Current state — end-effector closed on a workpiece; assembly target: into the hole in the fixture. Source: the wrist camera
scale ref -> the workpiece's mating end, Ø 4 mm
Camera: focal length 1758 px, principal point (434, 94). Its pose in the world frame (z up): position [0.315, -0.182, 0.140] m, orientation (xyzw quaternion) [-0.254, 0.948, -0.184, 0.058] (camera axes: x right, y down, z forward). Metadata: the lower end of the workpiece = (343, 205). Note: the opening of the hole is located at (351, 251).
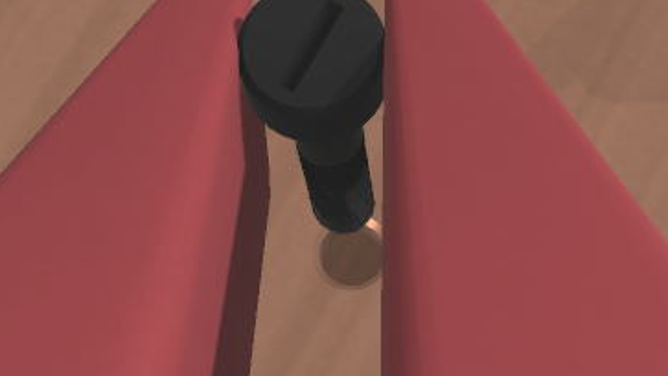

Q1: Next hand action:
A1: It's lined up and straight, so push it straight in.
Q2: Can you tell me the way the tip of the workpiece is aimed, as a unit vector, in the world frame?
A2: [0.00, 0.00, -1.00]
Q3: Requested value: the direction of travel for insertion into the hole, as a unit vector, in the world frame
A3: [0.00, 0.00, -1.00]
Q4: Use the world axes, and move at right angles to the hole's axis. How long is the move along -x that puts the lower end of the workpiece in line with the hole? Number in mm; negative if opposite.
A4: -0.1
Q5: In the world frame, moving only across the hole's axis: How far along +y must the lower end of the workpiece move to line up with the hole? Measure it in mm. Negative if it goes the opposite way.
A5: 0.1
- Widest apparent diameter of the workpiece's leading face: 63 px
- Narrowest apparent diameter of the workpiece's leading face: 59 px
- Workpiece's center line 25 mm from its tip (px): (310, 45)
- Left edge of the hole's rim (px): (319, 258)
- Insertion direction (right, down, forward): [0.02, 0.38, 0.93]
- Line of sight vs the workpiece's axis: 19°
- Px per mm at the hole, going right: 14.7
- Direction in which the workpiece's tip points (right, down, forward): [0.02, 0.38, 0.93]
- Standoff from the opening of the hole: 9.9 mm
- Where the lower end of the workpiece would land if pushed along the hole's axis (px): (353, 251)
